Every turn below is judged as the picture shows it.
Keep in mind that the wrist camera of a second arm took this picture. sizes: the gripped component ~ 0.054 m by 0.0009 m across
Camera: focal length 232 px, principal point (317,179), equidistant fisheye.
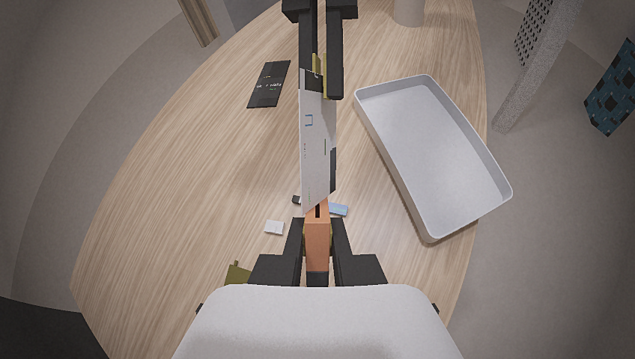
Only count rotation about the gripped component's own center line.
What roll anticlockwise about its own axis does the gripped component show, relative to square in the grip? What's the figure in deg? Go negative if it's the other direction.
-14
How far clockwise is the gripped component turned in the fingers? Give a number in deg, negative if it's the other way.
14
